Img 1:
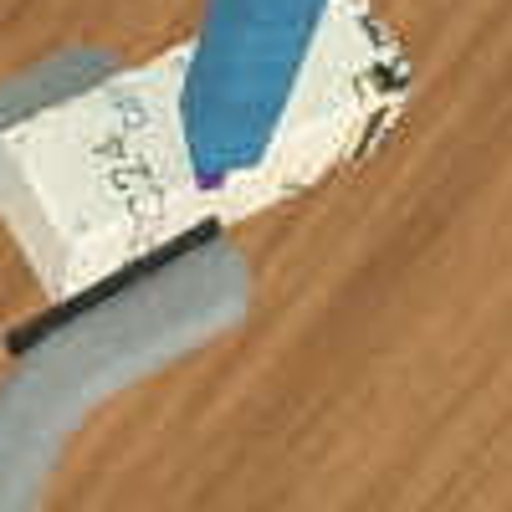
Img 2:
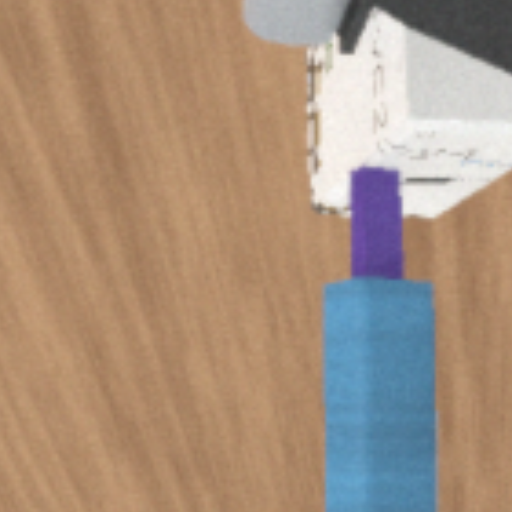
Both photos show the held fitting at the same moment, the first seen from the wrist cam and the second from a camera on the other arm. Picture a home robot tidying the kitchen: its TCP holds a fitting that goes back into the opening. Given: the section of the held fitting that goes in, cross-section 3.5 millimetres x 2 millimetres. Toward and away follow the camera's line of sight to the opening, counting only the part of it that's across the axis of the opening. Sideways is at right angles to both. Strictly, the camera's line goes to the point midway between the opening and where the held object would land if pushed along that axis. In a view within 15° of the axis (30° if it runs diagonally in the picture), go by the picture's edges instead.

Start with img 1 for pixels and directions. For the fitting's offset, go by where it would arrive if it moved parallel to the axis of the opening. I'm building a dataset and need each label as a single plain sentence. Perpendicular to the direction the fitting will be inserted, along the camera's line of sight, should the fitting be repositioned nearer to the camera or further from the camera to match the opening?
It should be repositioned further from the camera.

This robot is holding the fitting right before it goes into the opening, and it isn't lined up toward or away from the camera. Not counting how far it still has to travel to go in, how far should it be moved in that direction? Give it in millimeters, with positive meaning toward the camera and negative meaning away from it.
-7 mm
